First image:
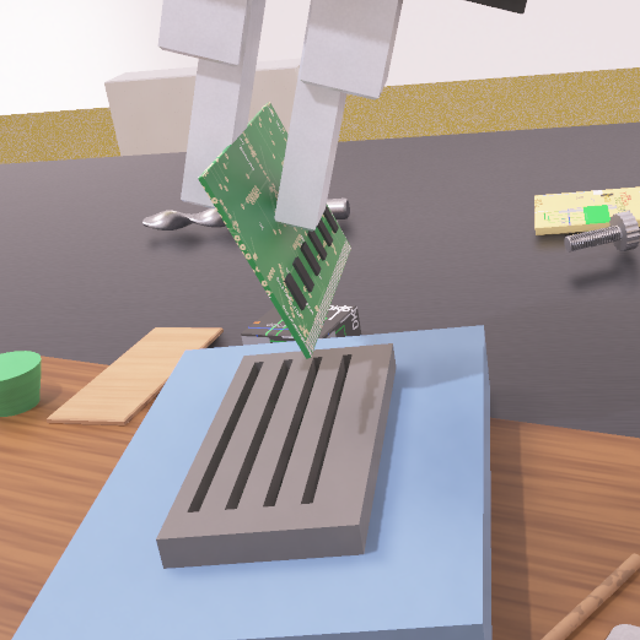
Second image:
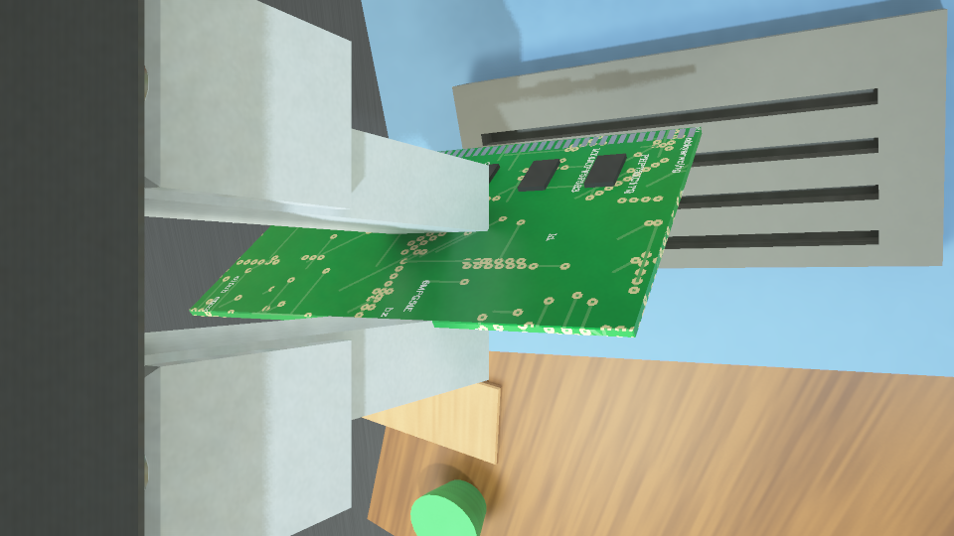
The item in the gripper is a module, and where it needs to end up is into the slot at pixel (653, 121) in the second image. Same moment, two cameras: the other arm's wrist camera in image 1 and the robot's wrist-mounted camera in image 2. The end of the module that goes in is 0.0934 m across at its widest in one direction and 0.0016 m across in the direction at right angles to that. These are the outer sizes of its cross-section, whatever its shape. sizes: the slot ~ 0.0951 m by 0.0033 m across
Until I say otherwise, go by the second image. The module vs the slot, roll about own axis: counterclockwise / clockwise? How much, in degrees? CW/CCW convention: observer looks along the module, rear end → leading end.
0.5° clockwise
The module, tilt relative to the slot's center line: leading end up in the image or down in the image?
Up
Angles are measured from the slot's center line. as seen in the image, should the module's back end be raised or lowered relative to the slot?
it should be raised.
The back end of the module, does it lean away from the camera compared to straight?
Yes
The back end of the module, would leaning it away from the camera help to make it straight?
No
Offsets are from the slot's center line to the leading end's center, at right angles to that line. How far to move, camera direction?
27.8 mm toward the camera.
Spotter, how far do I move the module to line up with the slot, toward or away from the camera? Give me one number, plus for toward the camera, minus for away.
+27.8 mm
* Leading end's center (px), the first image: (331, 297)
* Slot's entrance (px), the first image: (329, 419)
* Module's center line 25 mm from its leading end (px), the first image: (293, 229)
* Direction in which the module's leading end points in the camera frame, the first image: [0.44, 0.82, 0.36]
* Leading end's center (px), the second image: (492, 148)
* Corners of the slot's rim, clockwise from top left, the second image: (483, 133), (873, 88), (873, 104), (485, 145)
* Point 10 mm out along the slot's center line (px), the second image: (642, 127)
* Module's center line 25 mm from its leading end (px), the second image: (448, 211)
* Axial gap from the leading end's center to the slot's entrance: 28.6 mm
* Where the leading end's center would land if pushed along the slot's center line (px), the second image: (540, 129)
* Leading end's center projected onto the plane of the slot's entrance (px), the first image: (344, 377)
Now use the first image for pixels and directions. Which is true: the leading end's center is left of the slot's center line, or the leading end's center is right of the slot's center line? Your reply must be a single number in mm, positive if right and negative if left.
6.9
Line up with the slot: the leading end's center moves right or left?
Left
